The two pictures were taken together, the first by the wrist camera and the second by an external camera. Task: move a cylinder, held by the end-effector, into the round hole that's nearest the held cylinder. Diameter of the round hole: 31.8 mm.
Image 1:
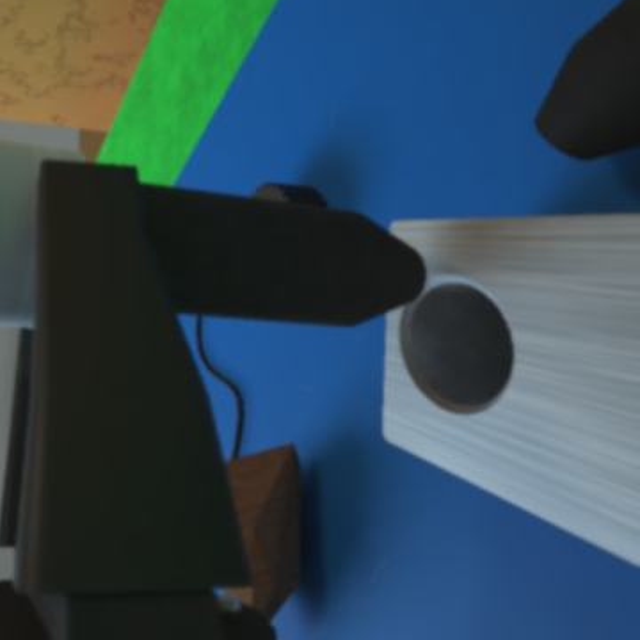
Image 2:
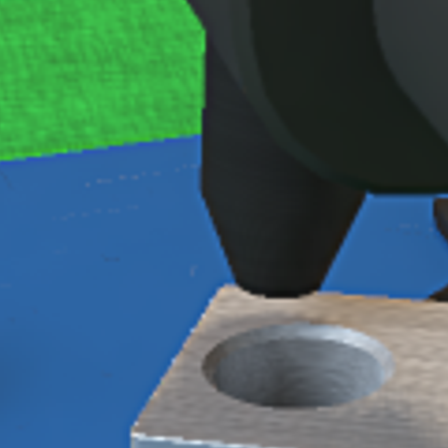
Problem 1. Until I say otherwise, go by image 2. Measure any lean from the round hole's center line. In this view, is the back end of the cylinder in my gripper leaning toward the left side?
No
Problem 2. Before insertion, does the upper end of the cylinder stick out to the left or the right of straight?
right
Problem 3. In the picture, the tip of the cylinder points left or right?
left
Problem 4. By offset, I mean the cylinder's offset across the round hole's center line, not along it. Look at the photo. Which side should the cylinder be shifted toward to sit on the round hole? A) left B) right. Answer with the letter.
B
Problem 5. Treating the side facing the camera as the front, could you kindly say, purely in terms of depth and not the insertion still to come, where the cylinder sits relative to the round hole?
Behind it
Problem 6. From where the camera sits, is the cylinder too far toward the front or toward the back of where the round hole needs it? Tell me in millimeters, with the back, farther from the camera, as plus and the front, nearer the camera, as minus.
+18 mm
